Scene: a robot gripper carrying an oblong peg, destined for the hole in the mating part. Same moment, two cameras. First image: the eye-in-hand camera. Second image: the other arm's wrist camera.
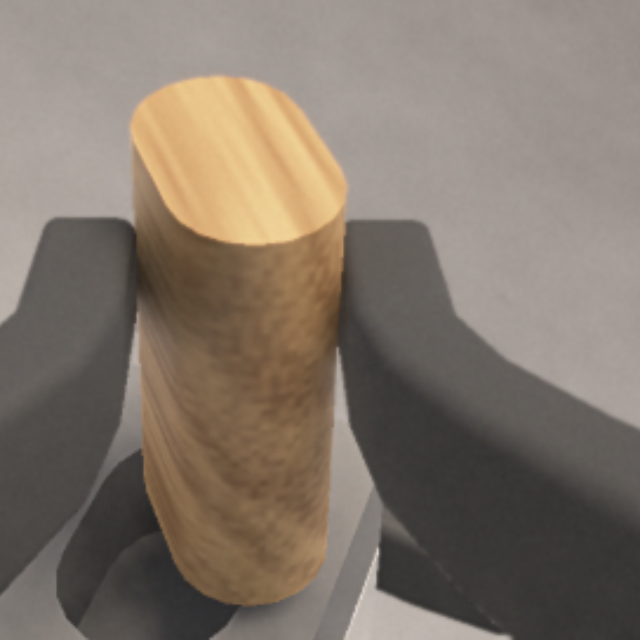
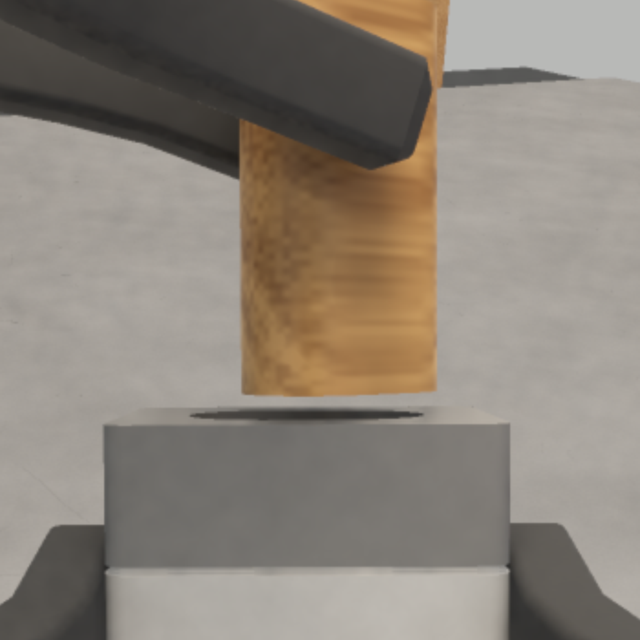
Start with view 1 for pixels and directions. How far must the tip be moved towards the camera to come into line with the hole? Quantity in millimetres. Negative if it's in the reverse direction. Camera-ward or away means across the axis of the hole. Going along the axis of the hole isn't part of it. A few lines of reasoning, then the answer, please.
View 1: tip at (233,506), hole at (169,540)
View 2: tip at (341,392), hole at (306,414)
Let g be the gap along the axis, d the offset away from view 1's camera, and s the offset to the right in view 1
s ≈ 5.4 mm
In view 1 it looks 2.5 mm out along the axis: 0.65 g + 0.76 d - 0.02 s = 2.5
In view 2 it looks 2.2 mm out along the axis: 1.0 g + 0.02 d - 0.06 s = 2.2
Solving: g = 2.5 mm, d = 1.3 mm
Final answer: 1.3

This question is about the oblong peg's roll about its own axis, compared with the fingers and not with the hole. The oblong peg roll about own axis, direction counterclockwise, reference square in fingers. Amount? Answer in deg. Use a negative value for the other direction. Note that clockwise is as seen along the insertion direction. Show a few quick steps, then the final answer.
Across its tip, its midline runs from (160,525) to (304,487)
Square in the fingers, that would run from (157,505) to (309,506)
So it's rolled about 20° counterclockwise
Final answer: 20

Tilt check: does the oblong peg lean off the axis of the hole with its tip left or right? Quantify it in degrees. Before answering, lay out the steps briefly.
Tip at (233,506)
30 mm back along its center line: (235,227)
If it were straight, that would be at (235,227)
The difference has a component of 0.0 px left
At about 13.48 px/mm, that's 0.0 / 13.48 = 0.0 mm
Its tail end leans asin(0.0 / 30) = 0° that way
Final answer: 0 degrees

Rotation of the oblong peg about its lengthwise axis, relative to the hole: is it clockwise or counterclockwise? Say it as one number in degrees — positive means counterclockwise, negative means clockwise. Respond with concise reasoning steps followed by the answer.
Across its tip, its midline runs from (160,525) to (304,487)
Matched to the hole, that would run from (162,485) to (305,527)
So it's rolled about 40° counterclockwise
Final answer: 40

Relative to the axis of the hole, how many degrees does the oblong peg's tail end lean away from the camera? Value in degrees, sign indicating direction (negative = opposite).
0
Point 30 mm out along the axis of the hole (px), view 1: (162,266)
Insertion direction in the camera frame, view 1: [0.00, 0.84, 0.55]
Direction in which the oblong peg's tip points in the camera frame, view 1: [0.00, 0.84, 0.55]
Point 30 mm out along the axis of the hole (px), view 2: (305,111)
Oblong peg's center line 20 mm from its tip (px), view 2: (340,182)
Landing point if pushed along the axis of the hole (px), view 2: (341,417)
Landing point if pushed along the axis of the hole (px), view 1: (233,525)
